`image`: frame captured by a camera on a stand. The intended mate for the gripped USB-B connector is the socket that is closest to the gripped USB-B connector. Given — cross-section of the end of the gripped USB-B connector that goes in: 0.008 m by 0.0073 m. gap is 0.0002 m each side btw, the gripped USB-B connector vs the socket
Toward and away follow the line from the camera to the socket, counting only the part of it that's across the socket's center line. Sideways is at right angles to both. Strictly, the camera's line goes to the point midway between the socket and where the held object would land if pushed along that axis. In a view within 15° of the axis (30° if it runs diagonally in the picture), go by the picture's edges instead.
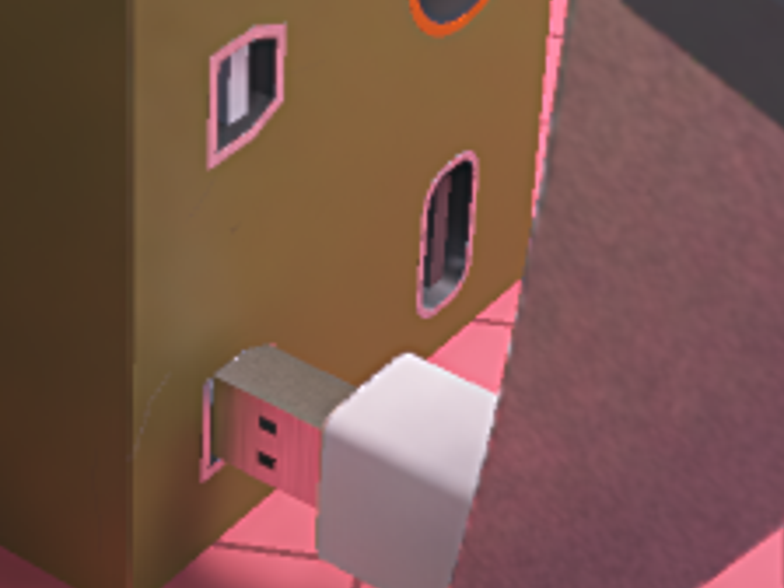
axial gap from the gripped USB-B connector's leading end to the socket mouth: 2.0 mm
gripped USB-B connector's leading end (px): (237, 392)

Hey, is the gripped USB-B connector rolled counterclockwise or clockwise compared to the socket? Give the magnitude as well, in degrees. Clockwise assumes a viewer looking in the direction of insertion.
0.5 degrees clockwise

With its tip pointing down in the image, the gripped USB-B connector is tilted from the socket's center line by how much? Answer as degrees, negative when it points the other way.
0.0
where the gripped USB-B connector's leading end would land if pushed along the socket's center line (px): (218, 382)
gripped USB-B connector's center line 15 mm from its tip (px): (390, 469)

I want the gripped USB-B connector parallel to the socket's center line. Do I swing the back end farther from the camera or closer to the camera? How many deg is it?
0.0 degrees

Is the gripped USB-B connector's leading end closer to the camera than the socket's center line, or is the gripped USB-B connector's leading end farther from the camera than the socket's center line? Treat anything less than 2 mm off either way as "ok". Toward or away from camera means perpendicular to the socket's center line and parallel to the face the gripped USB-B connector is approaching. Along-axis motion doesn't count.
closer

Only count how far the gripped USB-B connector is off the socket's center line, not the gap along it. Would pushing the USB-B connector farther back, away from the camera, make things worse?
No
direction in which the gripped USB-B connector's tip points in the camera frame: [-0.77, -0.32, 0.55]
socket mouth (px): (237, 405)
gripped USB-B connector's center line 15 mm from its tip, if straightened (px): (390, 469)
